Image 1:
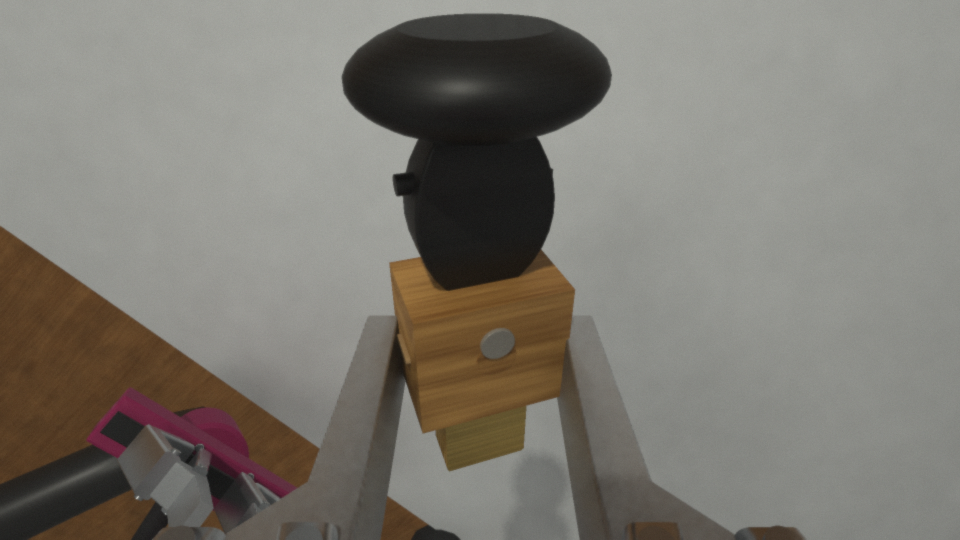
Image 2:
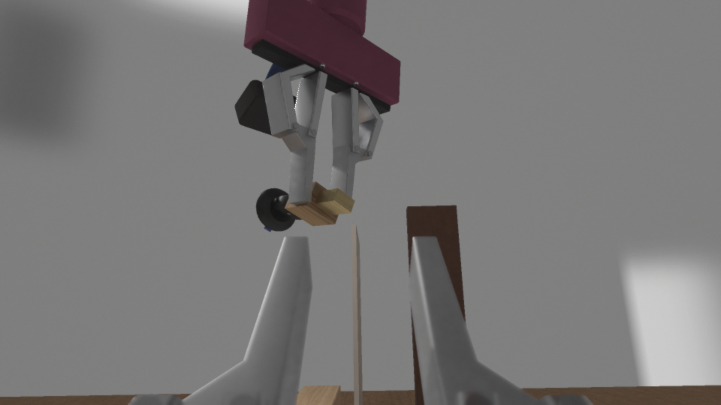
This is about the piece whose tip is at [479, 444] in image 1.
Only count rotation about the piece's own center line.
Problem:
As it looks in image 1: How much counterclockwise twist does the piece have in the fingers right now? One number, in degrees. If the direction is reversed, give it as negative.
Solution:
19
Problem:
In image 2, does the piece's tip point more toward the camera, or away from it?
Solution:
toward
